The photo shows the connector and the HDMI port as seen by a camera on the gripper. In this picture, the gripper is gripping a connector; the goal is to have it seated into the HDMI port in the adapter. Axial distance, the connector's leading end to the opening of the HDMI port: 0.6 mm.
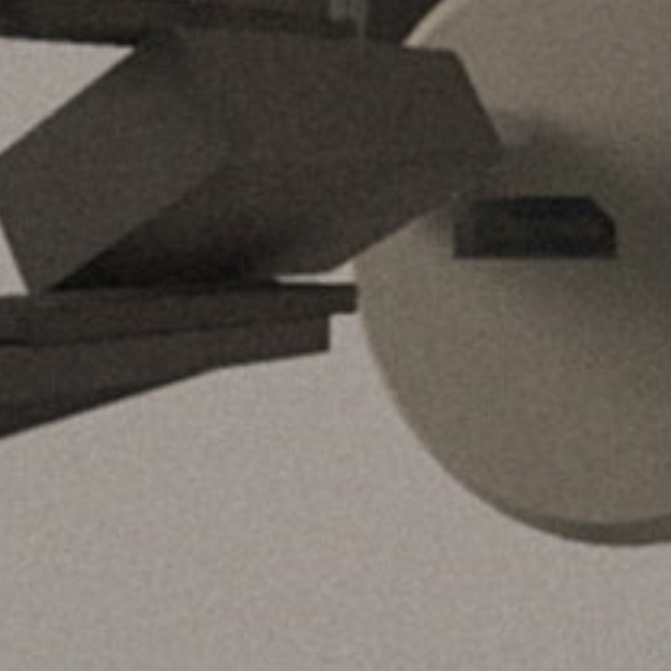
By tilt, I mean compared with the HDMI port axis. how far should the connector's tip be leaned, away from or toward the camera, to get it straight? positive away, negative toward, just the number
-4°

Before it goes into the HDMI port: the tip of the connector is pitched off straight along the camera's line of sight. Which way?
Away from the lens

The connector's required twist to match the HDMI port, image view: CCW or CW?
CW

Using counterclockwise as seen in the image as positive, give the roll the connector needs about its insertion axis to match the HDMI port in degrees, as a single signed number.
-28

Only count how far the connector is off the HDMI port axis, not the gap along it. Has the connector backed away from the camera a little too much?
Yes

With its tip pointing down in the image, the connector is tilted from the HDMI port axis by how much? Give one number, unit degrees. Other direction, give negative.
1

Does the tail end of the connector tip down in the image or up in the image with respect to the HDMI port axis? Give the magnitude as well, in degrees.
1° up

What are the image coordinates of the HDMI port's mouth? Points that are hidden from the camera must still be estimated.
[531, 228]

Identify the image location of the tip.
[453, 164]

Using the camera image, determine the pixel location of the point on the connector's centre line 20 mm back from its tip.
[302, 164]

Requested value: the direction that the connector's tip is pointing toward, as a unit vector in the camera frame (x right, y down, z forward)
[0.60, 0.00, 0.80]

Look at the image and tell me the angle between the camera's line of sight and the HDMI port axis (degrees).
33

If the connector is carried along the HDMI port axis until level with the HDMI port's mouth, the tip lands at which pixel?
[458, 164]

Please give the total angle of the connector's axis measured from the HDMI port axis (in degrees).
4
